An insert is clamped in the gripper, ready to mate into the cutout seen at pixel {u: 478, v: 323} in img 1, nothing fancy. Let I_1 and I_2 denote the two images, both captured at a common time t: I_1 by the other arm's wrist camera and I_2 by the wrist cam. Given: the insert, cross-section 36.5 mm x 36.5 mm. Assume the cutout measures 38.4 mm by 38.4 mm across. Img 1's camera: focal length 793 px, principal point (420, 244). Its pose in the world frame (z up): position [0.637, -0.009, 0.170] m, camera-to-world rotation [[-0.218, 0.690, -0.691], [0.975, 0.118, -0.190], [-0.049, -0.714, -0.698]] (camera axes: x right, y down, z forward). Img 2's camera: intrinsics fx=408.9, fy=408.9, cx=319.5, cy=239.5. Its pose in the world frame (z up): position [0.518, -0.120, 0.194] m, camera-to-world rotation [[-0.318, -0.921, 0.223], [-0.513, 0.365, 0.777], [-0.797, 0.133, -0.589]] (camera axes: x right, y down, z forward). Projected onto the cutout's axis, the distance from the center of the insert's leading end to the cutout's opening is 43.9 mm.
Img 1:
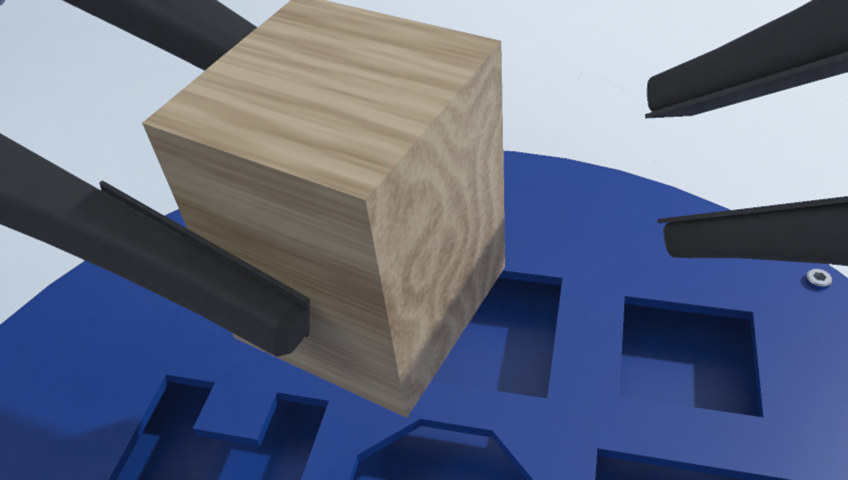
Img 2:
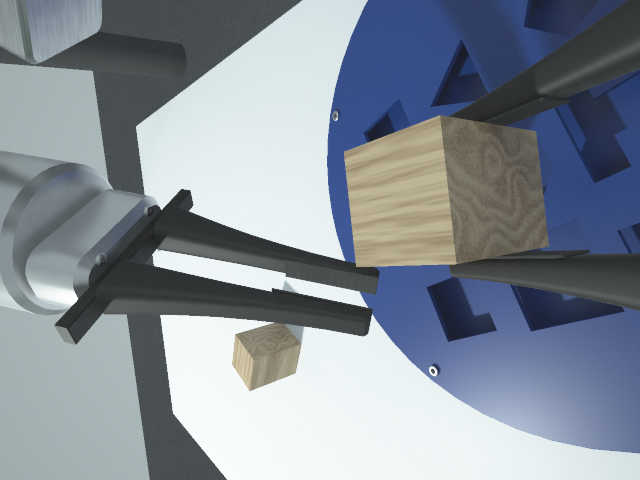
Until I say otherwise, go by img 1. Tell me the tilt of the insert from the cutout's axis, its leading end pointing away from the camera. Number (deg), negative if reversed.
2.2
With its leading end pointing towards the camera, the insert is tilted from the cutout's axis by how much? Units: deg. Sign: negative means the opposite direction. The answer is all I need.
-2.2
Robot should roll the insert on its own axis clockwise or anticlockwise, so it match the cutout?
anticlockwise
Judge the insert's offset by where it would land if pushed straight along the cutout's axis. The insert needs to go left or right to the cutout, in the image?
Right
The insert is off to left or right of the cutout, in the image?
Left
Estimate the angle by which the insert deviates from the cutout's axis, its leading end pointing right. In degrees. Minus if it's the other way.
2.3
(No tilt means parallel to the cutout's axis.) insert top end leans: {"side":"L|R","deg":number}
{"side":"L","deg":2.3}
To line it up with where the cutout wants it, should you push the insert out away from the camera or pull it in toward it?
Push out
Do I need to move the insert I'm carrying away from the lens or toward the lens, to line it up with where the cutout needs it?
I need to move it away from the lens.
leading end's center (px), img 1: (372, 301)
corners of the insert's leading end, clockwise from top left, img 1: (345, 209), (505, 266), (407, 418), (234, 337)
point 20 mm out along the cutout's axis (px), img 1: (478, 268)
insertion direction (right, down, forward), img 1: [0.05, 0.71, 0.70]
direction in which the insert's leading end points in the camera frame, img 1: [0.09, 0.68, 0.72]
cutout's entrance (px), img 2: (552, 278)
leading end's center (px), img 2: (488, 197)
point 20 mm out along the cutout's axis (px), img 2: (529, 288)
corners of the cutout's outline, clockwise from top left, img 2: (495, 251), (577, 218), (624, 311), (530, 331)
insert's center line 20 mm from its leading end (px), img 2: (454, 198)
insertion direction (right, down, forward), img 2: [0.80, -0.13, 0.59]
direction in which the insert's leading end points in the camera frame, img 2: [0.80, -0.08, 0.60]
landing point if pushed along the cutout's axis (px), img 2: (547, 190)
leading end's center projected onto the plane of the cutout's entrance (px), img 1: (390, 432)
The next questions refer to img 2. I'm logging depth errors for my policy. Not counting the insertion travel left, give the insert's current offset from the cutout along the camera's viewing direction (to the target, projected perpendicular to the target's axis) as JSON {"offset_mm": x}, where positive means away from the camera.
{"offset_mm": -9.9}
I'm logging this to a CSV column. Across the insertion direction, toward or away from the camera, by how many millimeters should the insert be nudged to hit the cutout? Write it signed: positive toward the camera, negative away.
-9.9
